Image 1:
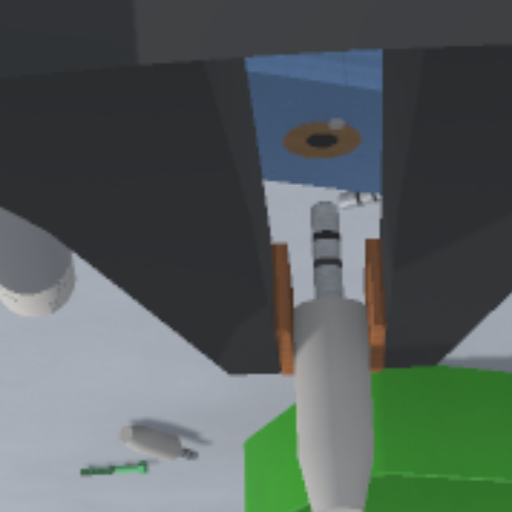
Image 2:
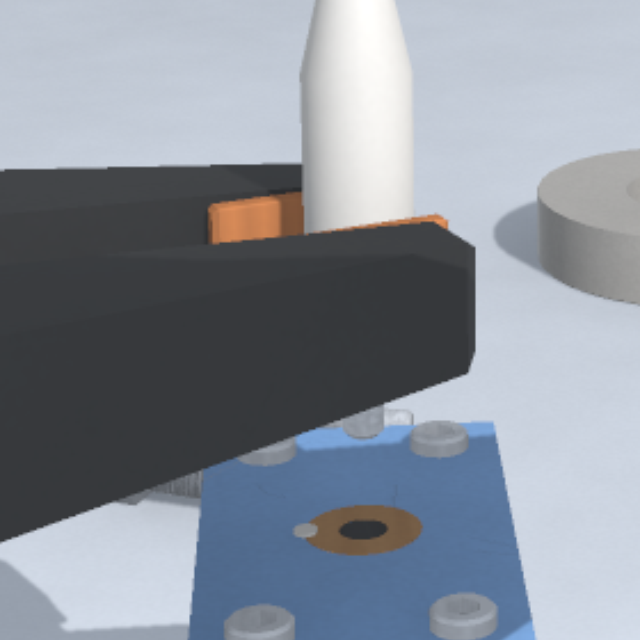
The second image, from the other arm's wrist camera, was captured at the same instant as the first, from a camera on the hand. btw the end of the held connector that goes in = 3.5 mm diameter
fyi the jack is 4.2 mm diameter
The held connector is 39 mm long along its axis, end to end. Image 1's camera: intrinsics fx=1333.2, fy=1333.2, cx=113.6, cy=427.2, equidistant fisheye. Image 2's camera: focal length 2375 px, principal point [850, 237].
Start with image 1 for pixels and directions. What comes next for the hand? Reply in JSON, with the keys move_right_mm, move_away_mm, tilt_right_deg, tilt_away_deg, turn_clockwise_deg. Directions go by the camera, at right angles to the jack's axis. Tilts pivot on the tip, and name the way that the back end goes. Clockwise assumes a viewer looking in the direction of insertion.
{"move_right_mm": 0.3, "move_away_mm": -0.1, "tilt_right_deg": 0, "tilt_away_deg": 0, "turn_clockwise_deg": 0}
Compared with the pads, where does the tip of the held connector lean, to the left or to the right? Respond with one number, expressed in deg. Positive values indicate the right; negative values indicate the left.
+0.1
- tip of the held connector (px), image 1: [324, 205]
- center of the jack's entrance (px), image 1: [322, 140]
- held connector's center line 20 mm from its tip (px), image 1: [332, 358]
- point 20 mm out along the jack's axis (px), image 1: [330, 286]
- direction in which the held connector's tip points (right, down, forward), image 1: [0.01, -0.96, 0.27]
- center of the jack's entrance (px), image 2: [363, 529]
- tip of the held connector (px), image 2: [363, 434]
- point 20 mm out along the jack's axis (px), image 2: [358, 313]
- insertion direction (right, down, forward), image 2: [-0.04, 0.95, 0.31]
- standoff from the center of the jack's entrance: 9.1 mm
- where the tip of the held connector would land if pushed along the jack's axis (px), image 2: [365, 530]
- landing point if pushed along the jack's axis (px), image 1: [320, 140]
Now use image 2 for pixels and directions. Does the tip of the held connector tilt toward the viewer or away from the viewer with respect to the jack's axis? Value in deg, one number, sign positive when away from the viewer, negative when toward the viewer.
+0.1
